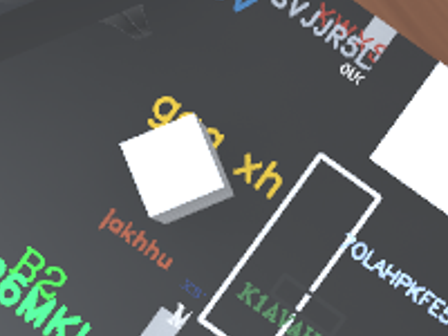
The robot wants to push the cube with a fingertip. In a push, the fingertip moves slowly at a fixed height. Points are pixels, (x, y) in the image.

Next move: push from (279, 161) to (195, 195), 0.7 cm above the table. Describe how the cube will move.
It slides, and turns clockwise by about 30° (seen from above).
